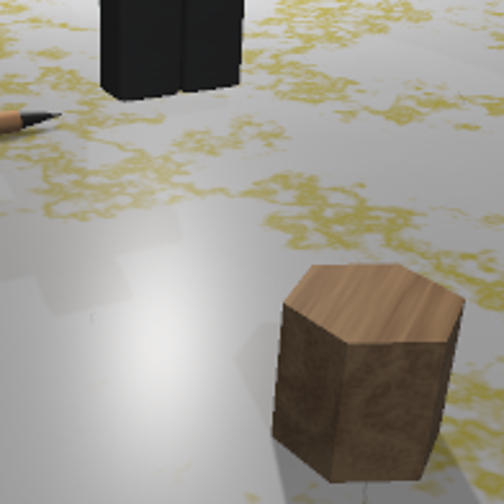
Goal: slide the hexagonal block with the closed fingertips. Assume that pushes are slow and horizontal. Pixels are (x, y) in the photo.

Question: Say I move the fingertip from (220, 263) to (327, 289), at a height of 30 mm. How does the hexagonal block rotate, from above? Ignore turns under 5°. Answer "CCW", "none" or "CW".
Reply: CW
